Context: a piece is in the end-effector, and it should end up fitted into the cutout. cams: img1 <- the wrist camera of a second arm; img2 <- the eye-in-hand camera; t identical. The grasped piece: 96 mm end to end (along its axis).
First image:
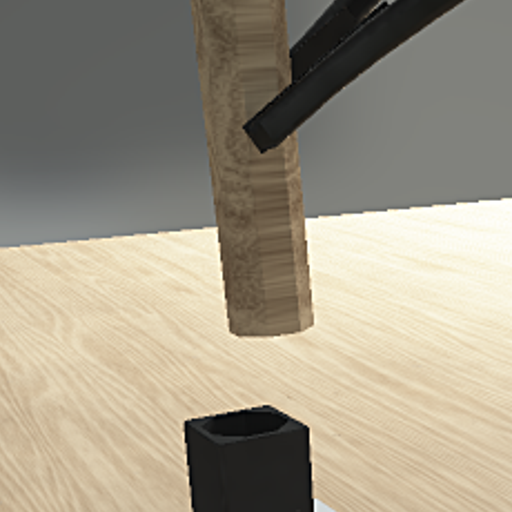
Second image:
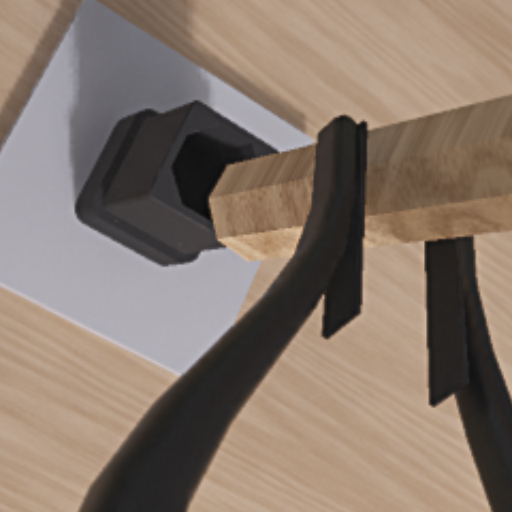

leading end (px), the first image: [271, 328]
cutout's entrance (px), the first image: [245, 423]
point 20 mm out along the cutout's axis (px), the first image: [237, 331]
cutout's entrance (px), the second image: [217, 173]
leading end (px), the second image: [255, 209]
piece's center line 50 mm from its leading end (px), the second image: [434, 176]
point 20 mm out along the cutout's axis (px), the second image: [268, 159]
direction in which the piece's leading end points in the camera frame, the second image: [-0.59, 0.15, 0.79]
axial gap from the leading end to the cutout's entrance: 19 mm
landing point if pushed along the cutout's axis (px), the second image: [207, 218]
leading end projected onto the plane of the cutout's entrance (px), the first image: [277, 414]
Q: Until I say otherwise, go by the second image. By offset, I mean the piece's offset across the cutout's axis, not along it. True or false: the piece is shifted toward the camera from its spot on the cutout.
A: True
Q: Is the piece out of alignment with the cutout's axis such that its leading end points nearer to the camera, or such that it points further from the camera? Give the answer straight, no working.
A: nearer
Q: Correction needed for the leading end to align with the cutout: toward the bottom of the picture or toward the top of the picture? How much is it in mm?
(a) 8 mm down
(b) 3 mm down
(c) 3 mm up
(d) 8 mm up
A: d
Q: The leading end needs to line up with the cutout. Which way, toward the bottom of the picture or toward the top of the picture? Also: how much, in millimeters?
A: up, 8 mm
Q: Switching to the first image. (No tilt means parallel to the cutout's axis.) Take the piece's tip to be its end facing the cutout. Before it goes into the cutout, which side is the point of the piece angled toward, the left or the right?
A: It's angled toward the right.
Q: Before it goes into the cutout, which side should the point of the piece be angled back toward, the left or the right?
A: It should be angled back toward the left.
